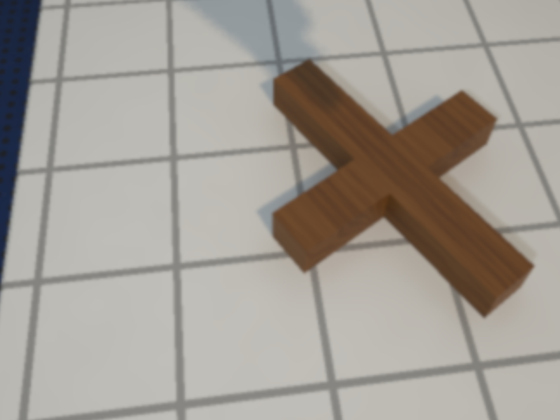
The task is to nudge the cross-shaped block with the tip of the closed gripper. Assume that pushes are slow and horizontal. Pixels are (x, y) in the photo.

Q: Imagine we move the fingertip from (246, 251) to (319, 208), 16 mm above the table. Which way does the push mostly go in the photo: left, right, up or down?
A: right

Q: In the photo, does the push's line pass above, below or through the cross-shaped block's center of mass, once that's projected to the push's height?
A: Through it

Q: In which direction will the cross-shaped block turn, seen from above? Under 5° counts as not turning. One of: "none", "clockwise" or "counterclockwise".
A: none
